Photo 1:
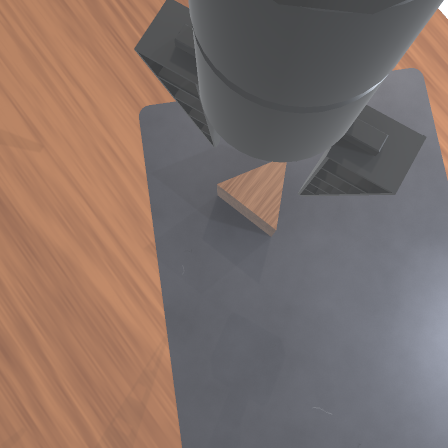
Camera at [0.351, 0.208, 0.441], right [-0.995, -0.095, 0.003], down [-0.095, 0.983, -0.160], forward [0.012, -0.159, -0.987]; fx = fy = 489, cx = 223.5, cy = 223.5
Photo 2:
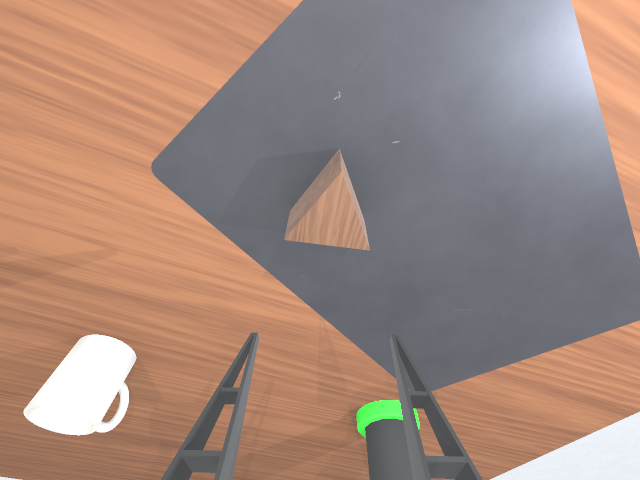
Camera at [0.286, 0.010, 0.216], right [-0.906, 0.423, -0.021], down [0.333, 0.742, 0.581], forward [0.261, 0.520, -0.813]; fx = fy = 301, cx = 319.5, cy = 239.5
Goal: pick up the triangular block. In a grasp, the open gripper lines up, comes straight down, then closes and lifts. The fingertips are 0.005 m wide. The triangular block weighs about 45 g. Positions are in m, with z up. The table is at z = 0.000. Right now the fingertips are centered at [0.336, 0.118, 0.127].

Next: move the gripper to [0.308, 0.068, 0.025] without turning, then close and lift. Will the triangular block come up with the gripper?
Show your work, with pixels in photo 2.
Open fingertips: [285, 144] and [383, 145]
Their height above the table: 0.025 m
Way in: clear.
Between the pads: nothing. They close 0.008 m to the side of it.
Answer: No
